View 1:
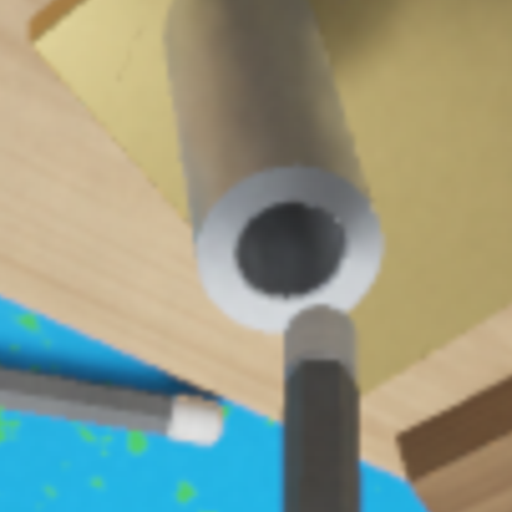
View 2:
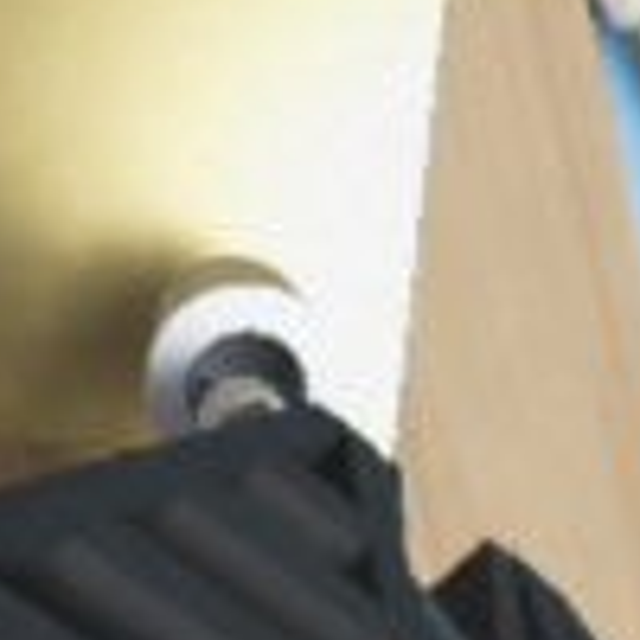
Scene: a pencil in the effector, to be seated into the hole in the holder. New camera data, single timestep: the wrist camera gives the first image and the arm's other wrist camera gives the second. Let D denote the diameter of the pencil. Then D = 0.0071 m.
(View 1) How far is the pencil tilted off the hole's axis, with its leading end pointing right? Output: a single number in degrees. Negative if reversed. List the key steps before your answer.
Leading end at (320, 328)
20 mm back along its center line: (321, 469)
If it were straight, that would be at (353, 465)
The difference has a component of 32.5 px left
At about 11.23 px/mm, that's 32.5 / 11.23 = 2.9 mm
Its back end leans asin(2.9 / 20) = 8° that way, so its leading end points right
So: 8
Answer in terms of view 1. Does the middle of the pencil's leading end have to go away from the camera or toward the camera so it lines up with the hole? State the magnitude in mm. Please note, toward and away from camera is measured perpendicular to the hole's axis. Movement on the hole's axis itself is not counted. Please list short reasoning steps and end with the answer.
Leading end at (320, 328), hole at (290, 253)
Gap along the axis ≈ 14.4 mm
Pushed straight in, it lands at (300, 245)
Its miss has a component of 5.2 px toward the camera
Scale that way ≈ 8.38 px/mm
Offset = 5.2 / 8.38 = 0.6 mm
So: away, 0.6 mm
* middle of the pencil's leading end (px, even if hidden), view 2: (238, 414)
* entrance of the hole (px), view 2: (248, 391)
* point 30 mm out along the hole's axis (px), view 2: (262, 446)
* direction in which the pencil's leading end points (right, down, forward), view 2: [-0.24, -0.32, 0.92]
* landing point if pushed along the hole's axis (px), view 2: (234, 390)
